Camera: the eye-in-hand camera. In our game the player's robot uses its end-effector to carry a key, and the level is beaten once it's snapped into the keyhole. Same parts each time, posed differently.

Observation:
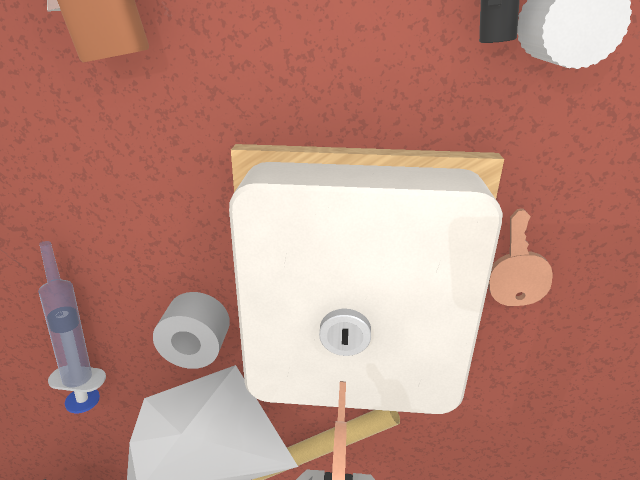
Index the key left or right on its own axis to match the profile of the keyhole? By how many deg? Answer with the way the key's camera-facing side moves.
0°

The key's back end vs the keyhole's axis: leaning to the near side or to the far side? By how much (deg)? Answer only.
0°
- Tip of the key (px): (342, 383)
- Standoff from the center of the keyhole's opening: 23.1 mm

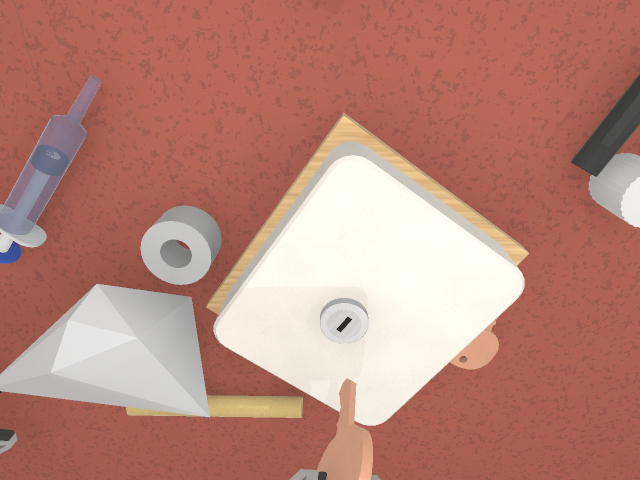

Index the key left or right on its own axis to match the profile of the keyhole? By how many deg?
4° right

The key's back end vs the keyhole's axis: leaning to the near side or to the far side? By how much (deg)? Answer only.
5° to the far side
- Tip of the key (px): (347, 381)
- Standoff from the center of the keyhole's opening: 34.0 mm

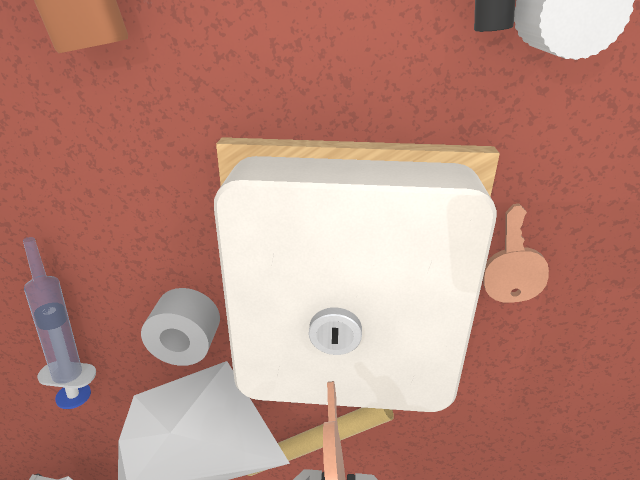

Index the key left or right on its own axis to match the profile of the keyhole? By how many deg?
9° right

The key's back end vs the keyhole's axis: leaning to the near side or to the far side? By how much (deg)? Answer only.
3° to the near side
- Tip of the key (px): (331, 383)
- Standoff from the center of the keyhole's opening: 20.2 mm

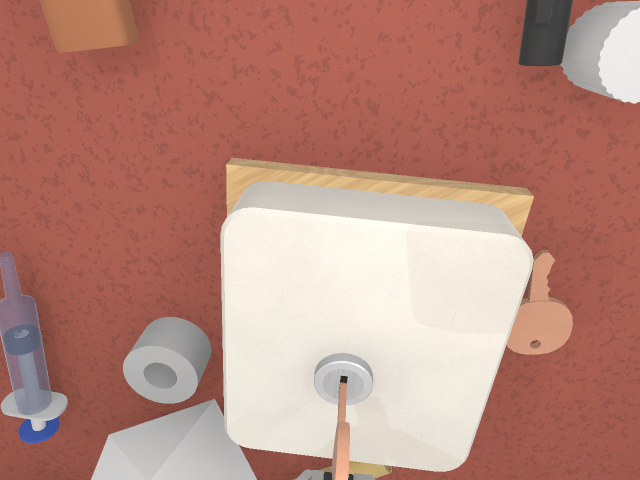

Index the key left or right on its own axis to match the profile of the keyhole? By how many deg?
0°

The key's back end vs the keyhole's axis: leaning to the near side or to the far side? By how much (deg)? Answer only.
0°
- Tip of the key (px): (342, 385)
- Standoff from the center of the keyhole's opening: 0.2 mm

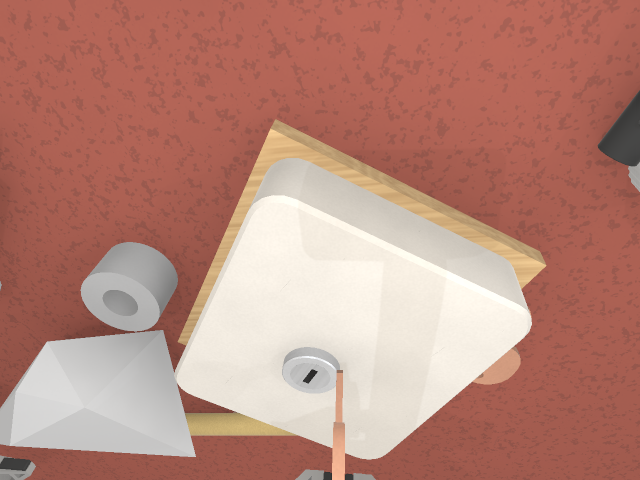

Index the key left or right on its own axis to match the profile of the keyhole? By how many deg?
26° right

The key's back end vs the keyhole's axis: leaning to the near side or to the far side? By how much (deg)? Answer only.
2° to the far side
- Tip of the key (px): (339, 372)
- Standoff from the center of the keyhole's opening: 2.5 mm

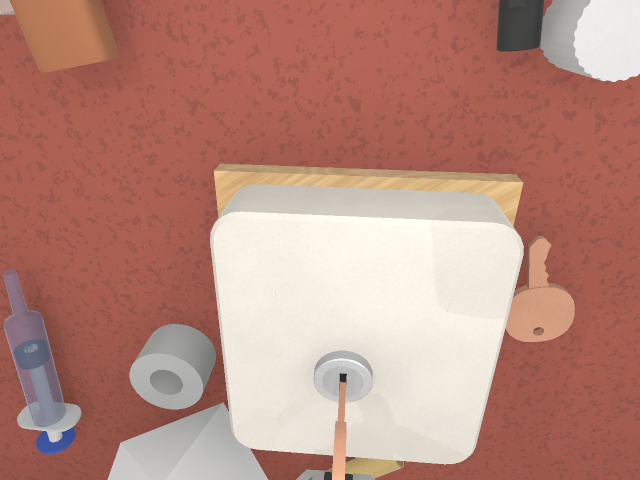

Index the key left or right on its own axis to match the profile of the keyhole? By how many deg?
0°

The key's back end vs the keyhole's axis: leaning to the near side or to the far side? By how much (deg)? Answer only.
0°
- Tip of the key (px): (342, 384)
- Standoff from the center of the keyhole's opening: 0.9 mm

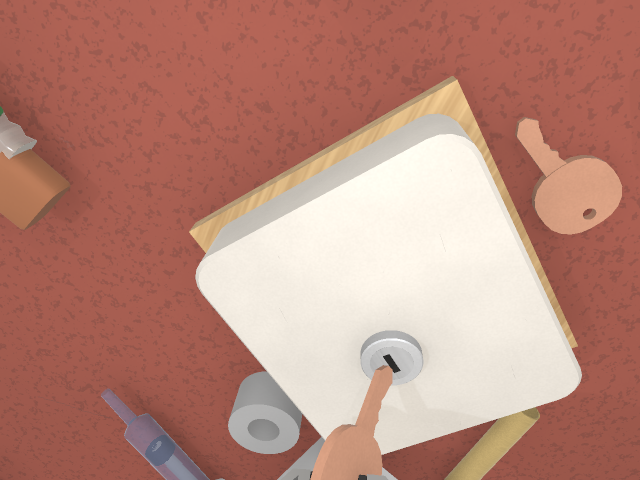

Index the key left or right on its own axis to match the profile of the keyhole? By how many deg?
1° left

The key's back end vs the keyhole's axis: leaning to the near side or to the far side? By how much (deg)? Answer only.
23° to the far side
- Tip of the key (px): (387, 367)
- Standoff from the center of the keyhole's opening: 4.3 mm
